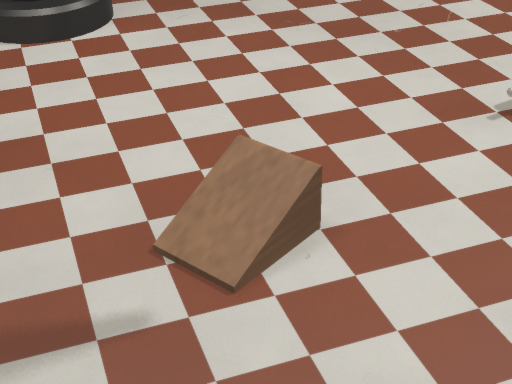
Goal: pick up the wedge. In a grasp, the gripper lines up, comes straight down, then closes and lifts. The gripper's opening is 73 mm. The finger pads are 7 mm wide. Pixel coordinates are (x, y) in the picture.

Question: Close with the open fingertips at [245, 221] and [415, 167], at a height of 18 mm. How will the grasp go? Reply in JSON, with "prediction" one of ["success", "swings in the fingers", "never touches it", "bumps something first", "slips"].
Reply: {"prediction": "slips"}
